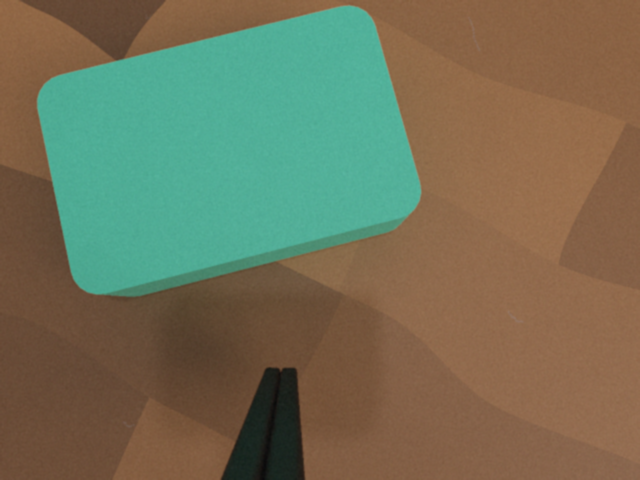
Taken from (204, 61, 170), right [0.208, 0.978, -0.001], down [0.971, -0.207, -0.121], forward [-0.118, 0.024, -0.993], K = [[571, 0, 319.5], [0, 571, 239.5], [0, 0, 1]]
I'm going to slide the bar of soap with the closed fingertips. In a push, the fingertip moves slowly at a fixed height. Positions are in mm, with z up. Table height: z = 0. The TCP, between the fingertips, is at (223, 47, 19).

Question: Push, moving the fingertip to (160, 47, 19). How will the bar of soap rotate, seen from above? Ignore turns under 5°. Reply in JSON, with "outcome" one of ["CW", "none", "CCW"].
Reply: {"outcome": "none"}
